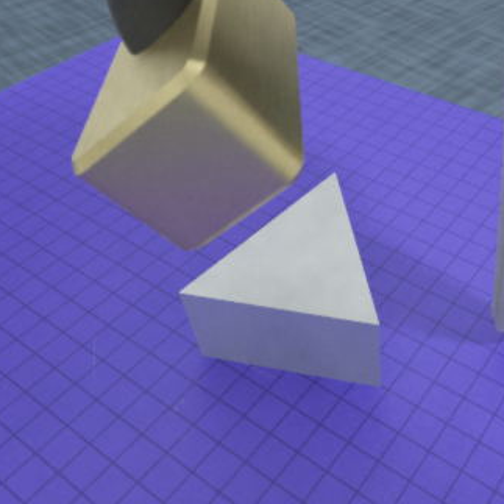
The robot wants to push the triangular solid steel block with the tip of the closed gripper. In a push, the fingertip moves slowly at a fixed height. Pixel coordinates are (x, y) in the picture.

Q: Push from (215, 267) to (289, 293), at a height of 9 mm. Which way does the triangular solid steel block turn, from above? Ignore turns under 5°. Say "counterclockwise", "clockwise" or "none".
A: none
